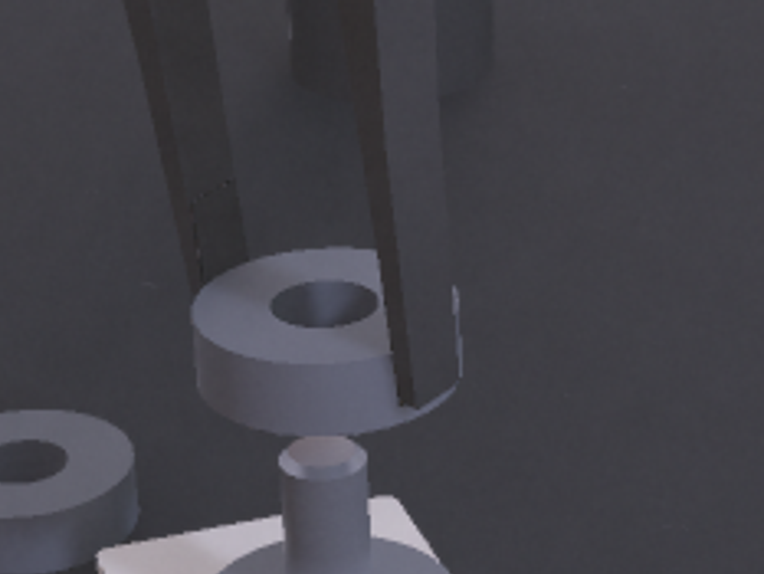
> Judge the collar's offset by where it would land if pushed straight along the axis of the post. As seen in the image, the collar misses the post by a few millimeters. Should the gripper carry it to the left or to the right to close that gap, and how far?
To the left, 2.1 mm
